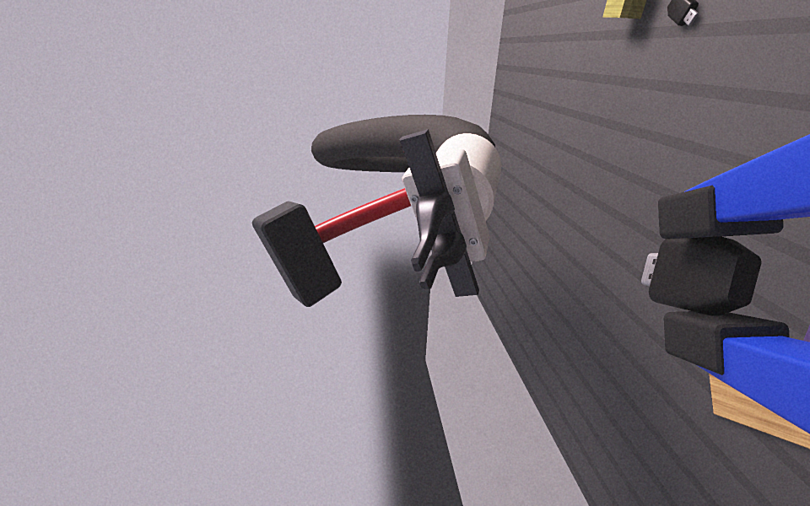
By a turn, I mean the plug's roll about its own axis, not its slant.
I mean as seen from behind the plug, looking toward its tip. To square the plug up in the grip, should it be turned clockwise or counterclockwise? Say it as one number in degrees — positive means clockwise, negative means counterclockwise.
-16.4
